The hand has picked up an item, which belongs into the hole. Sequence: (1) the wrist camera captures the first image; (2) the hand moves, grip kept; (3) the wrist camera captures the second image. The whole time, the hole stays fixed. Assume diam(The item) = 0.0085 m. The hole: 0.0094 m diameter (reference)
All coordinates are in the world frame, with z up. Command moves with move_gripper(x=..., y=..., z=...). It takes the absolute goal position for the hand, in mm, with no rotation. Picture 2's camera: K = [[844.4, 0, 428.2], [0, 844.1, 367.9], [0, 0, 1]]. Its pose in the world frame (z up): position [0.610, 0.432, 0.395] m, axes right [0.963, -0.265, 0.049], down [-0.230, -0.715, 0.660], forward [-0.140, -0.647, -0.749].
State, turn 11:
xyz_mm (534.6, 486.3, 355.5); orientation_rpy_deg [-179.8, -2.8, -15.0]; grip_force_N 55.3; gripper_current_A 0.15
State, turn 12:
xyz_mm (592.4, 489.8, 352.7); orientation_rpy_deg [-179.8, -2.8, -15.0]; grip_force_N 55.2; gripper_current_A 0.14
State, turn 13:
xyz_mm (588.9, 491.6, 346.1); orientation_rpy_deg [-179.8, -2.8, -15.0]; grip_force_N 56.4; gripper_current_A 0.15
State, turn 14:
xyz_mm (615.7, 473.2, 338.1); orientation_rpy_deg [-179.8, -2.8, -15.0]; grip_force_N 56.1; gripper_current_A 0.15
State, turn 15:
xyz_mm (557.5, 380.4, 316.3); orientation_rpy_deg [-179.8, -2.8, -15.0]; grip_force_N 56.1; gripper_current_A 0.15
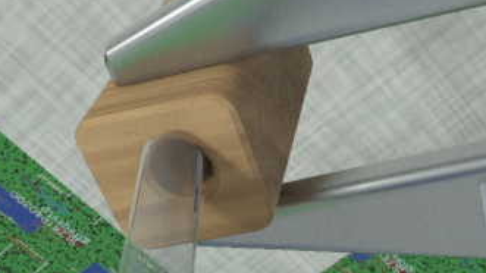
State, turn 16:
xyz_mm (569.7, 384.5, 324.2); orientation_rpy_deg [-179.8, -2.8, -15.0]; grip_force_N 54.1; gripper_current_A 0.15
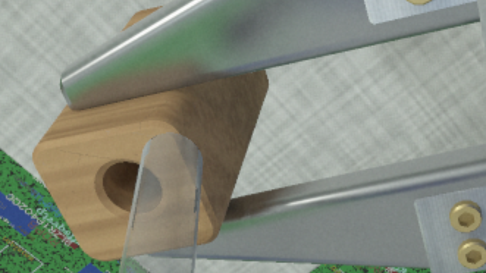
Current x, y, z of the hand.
(569.7, 384.5, 324.2)

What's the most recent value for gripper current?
0.15 A

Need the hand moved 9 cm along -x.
move_gripper(x=479.7, y=384.5, z=324.2)

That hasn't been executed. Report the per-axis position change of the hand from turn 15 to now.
(12.2, 4.1, 7.9)
